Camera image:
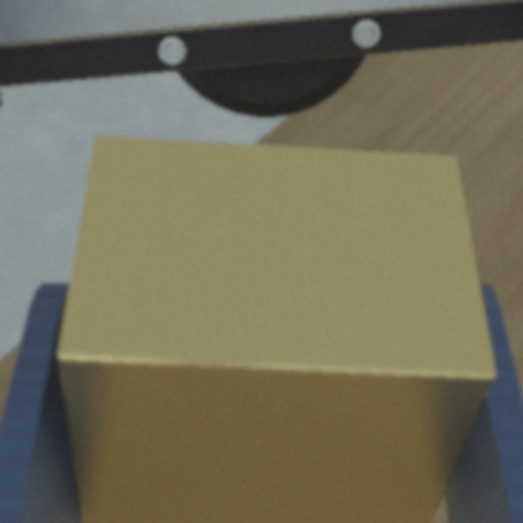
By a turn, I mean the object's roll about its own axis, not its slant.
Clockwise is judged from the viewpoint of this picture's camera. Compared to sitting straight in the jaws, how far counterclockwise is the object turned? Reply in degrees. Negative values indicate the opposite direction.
-4.4

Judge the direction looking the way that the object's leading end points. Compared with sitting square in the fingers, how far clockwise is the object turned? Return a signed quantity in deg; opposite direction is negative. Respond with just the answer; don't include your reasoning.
4.4

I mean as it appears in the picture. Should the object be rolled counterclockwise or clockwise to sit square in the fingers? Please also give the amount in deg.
4.4° counterclockwise

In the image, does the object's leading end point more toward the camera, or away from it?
away
